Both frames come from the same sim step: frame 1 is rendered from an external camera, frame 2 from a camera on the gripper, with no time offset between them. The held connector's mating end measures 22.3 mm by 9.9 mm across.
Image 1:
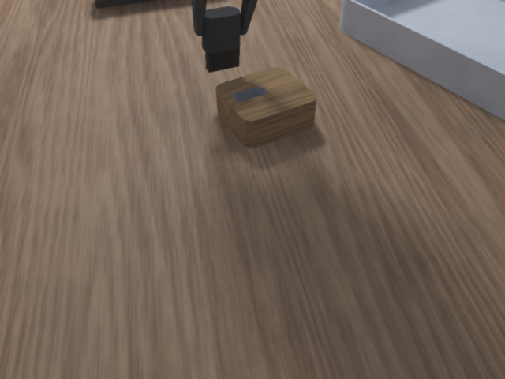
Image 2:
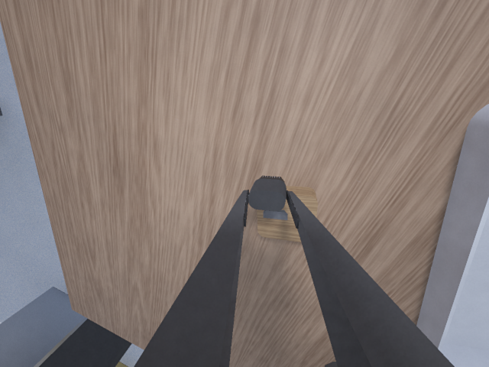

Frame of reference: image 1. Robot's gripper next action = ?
Swing the held connector's rear end 2° left, pivoting on its tip. Twist it 2° counterclockwise, as seen from its rear end. Move the held connector 17.9 mm right and 28.8 mm toward the camera. Then slide it straight in.
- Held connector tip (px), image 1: (221, 66)
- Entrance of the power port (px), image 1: (249, 93)
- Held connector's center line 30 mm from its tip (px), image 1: (220, 23)
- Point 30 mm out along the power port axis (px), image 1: (249, 50)
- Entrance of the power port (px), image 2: (275, 214)
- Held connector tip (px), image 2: (271, 181)
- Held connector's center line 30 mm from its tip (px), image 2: (267, 196)
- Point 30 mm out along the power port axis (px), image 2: (270, 233)
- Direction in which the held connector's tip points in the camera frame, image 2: [0.22, -0.35, 0.91]
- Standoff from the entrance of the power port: 3.9 mm
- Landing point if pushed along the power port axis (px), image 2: (271, 179)
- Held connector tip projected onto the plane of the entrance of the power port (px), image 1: (221, 71)
